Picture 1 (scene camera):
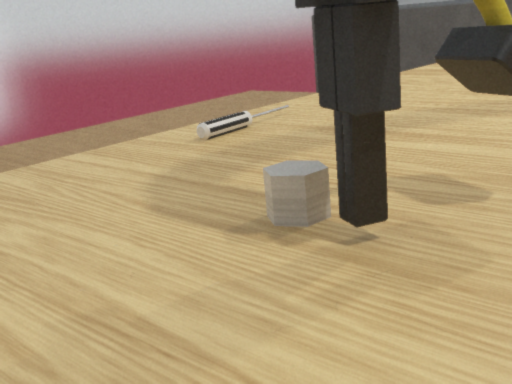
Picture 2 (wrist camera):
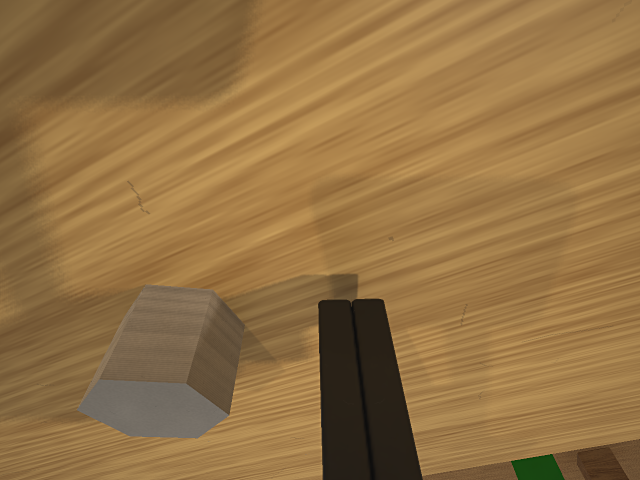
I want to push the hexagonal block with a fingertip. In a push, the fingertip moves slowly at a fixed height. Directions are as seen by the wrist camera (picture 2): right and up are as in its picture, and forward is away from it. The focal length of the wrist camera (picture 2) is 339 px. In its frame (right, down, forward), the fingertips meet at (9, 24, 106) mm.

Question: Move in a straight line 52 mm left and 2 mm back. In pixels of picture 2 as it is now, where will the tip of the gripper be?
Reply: (180, 319)

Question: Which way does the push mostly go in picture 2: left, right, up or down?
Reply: left

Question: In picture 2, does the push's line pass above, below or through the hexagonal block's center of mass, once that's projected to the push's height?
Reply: Above it

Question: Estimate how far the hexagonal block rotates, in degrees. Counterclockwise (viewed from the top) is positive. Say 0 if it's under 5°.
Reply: 25

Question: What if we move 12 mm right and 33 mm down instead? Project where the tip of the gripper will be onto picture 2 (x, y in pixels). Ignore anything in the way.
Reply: (387, 422)

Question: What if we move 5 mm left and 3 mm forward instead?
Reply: (333, 315)
